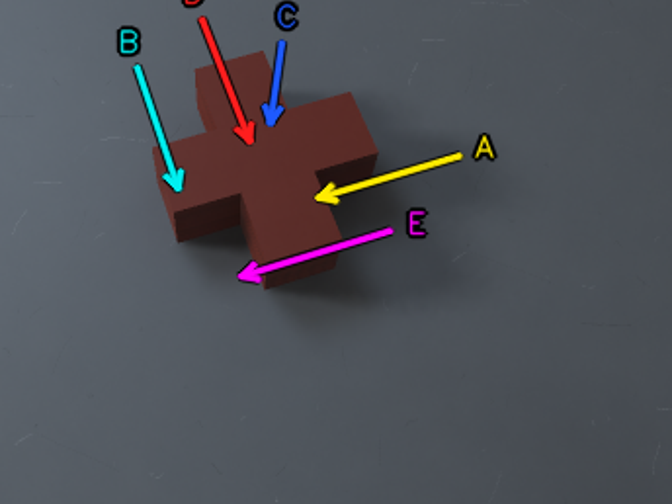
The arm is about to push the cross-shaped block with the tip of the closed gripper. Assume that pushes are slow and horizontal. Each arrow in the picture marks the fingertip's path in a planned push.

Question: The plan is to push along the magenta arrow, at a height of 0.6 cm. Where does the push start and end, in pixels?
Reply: From [390, 230] to [241, 276]

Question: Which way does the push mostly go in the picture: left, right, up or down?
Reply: left

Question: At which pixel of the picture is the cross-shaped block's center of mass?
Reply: [263, 167]

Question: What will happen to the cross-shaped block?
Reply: It slides, and turns clockwise by about 45° (seen from above).
